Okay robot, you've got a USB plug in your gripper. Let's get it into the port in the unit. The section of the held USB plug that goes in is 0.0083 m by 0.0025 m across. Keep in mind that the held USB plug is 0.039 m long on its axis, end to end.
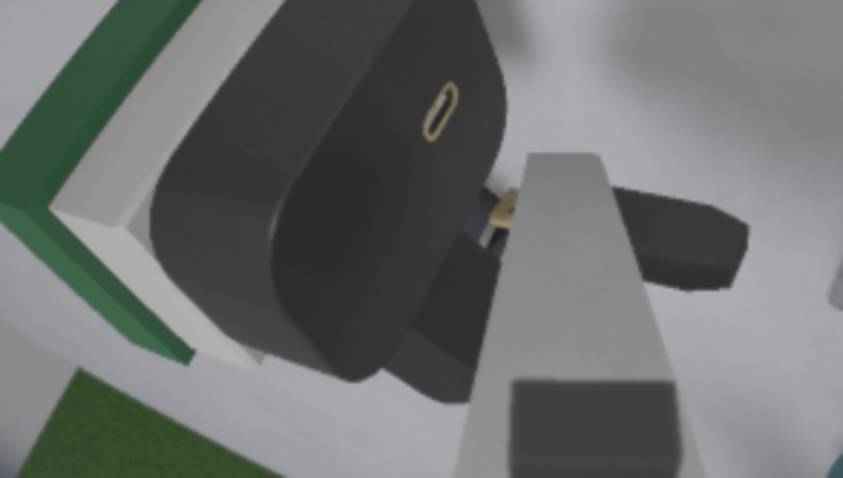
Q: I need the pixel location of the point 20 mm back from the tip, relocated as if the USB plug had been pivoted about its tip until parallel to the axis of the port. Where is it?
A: (617, 230)
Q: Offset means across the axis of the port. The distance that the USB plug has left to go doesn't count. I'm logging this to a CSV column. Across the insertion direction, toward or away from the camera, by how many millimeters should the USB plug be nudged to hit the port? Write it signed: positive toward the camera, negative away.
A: 7.3
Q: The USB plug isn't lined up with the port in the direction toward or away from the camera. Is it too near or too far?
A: Too far
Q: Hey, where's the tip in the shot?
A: (500, 205)
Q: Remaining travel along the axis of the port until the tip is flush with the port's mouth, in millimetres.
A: 9.8 mm
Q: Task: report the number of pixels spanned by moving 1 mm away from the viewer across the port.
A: 3.3
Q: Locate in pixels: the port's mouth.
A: (440, 111)
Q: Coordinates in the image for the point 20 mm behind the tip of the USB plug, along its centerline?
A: (617, 230)
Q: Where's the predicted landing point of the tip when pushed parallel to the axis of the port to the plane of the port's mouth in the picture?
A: (448, 194)
